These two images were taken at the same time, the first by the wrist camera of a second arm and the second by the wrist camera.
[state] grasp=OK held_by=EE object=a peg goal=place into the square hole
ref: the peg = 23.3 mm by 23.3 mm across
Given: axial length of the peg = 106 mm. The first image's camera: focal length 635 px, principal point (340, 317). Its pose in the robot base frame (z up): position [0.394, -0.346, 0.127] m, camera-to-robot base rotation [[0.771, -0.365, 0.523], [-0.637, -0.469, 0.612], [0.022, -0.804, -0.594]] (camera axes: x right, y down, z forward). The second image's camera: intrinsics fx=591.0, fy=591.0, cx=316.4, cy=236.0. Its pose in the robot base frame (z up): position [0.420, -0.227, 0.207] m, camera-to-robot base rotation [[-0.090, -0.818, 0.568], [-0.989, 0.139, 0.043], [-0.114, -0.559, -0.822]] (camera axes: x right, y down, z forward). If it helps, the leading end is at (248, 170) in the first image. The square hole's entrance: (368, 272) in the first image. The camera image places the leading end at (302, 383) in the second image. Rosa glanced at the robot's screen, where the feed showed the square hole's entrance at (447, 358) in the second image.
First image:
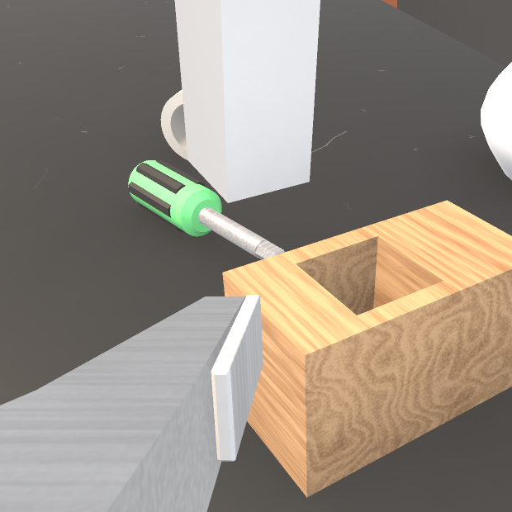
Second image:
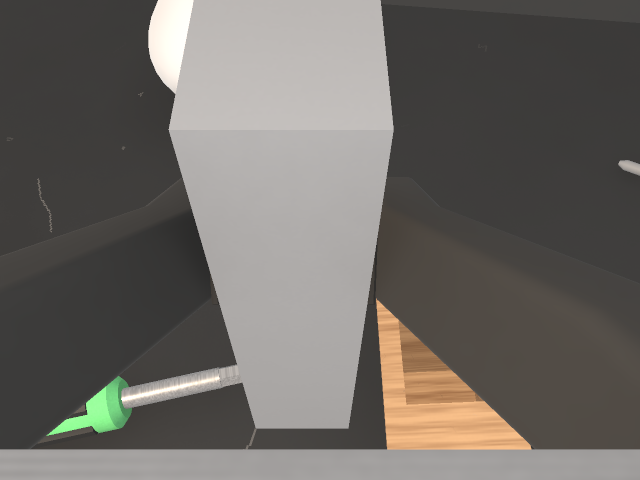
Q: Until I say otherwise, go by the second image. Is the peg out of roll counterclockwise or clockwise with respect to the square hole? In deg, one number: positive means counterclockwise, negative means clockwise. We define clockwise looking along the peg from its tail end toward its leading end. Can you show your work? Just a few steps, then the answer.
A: Across its leading end, its midline runs from (258, 383) to (347, 383)
Matched to the square hole, that would run from (258, 383) to (347, 383)
So it's rolled about 0°
=> 0
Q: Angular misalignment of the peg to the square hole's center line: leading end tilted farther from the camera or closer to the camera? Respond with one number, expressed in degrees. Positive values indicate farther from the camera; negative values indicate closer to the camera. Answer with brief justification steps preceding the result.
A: Leading end at (302, 383)
50 mm back along its center line: (297, 291)
If it were straight, that would be at (268, 291)
The difference has a component of 0.7 px closer to the camera
At about 4.56 px/mm, that's 0.7 / 4.56 = 0.2 mm
Its tail end leans asin(0.2 / 50) = 0° that way
=> 0
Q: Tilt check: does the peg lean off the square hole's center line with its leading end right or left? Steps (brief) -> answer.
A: Leading end at (302, 383)
50 mm back along its center line: (297, 291)
If it were straight, that would be at (268, 291)
The difference has a component of 29.3 px right
At about 5.14 px/mm, that's 29.3 / 5.14 = 5.7 mm
Its tail end leans asin(5.7 / 50) = 7° that way, so its leading end points left
=> left
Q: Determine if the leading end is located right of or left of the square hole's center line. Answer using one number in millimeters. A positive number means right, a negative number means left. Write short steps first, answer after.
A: Leading end at (302, 383), square hole at (447, 358)
Gap along the axis ≈ 13.7 mm
Pushed straight in, it lands at (309, 400)
Its miss has a component of 140.9 px left
Scale that way ≈ 3.54 px/mm
Offset = 140.9 / 3.54 = 39.8 mm
=> -39.8
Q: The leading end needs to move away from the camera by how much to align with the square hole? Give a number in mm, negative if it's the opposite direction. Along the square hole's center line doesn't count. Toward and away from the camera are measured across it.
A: 10.1
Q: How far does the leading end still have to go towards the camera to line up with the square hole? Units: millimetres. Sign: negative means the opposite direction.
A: -10.1
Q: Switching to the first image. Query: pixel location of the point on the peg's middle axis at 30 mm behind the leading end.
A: (246, 54)
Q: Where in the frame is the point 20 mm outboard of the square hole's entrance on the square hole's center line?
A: (372, 196)
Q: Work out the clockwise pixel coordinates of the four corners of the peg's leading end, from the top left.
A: (187, 160), (265, 143), (309, 181), (228, 203)
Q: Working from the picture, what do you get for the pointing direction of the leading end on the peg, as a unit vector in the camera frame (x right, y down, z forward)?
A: [-0.09, 0.74, 0.67]
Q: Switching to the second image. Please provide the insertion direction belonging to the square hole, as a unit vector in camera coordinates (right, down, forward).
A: [0.11, 0.56, 0.82]
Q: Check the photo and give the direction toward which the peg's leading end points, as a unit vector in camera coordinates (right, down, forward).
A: [0.00, 0.56, 0.83]
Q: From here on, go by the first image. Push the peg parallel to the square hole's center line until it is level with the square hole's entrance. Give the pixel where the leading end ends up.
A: (251, 217)
